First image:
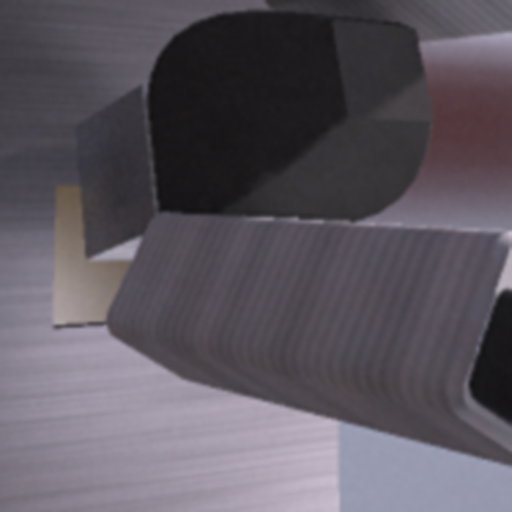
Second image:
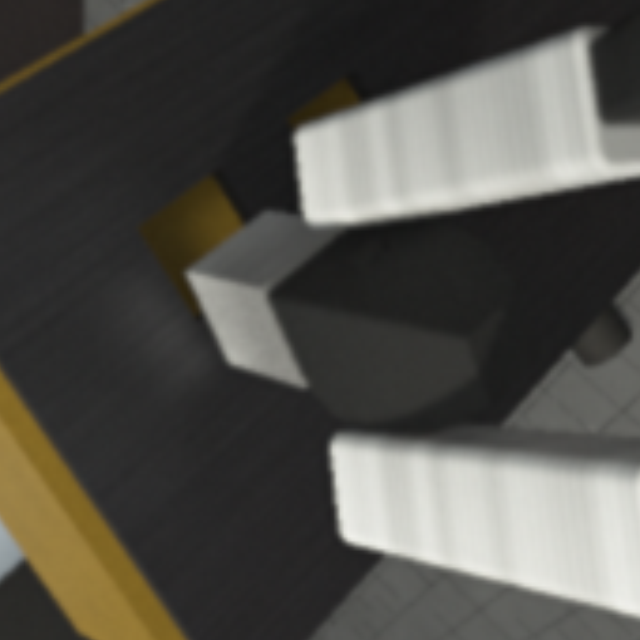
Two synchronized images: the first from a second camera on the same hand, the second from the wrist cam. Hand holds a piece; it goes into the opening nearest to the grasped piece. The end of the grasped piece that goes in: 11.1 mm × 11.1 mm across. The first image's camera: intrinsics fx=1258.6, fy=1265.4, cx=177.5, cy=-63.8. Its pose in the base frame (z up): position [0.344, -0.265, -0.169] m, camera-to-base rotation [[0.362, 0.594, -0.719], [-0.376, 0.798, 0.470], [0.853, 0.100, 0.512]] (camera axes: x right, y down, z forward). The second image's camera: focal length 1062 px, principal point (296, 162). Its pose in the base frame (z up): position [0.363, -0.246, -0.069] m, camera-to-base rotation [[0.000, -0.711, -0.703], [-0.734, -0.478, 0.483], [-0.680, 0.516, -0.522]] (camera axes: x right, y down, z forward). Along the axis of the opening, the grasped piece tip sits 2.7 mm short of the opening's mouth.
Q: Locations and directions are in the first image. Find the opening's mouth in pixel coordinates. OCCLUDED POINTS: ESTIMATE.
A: (115, 254)
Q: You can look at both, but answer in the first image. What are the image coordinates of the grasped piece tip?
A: (136, 194)
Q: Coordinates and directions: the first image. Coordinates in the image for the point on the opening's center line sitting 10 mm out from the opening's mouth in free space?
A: (175, 261)
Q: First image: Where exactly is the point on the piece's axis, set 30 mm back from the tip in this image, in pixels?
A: (350, 87)
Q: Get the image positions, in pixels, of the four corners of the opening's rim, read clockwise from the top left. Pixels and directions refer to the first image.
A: (56, 185), (172, 185), (172, 321), (53, 328)
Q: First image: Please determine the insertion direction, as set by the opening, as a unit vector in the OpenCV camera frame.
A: [-0.52, 0.16, 0.84]
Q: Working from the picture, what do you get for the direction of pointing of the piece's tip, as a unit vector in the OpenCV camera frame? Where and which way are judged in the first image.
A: [-0.50, 0.39, 0.77]
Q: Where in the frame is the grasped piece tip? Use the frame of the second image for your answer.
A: (244, 285)
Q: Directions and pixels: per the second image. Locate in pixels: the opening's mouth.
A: (209, 243)
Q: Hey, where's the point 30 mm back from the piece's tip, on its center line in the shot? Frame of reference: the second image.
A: (471, 338)
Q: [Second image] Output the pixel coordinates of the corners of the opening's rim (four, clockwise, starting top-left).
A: (136, 227), (219, 167), (276, 258), (197, 322)
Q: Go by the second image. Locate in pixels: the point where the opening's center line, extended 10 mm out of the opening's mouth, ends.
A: (256, 233)
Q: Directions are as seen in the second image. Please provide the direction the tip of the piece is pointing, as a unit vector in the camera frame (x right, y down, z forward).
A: [-0.64, -0.05, 0.77]
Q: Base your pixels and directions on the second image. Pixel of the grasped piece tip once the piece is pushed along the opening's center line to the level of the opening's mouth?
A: (231, 286)
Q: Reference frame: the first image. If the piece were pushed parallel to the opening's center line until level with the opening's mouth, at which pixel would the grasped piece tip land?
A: (120, 193)
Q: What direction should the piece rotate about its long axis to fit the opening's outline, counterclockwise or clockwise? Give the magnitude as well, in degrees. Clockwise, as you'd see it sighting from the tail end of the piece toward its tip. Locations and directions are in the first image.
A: Counterclockwise, 1 deg
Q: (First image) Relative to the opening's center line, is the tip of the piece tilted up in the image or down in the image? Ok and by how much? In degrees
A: Down, 14 deg
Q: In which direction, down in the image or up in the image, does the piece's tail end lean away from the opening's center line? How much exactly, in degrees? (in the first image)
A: Up, 14 deg
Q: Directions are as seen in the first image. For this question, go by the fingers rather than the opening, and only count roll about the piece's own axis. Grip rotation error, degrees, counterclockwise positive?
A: +29°
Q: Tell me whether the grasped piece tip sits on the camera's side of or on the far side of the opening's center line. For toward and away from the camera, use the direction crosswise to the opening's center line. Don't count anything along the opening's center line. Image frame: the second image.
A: Far side
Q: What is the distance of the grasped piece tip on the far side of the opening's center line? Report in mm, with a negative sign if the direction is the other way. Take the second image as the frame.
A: 1.9
